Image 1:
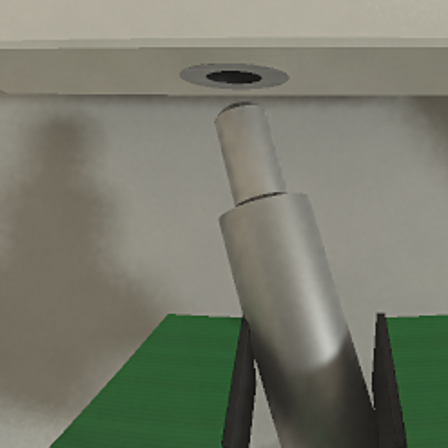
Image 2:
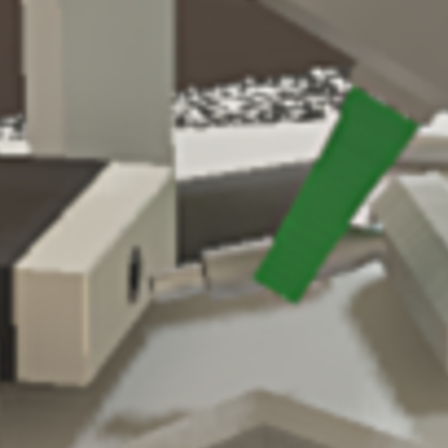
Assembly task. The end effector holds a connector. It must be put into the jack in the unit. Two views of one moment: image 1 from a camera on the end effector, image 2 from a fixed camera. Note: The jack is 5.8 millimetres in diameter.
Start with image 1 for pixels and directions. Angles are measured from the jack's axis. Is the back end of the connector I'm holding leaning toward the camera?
Yes.

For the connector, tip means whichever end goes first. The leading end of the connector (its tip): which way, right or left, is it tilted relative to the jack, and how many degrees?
Left, 14.4°

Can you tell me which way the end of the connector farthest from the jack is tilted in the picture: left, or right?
Right

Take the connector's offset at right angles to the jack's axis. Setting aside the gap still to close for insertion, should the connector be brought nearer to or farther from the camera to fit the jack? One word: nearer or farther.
nearer

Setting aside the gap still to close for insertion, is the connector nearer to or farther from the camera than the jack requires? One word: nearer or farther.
farther

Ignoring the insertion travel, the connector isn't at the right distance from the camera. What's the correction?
Bring it closer to the camera.
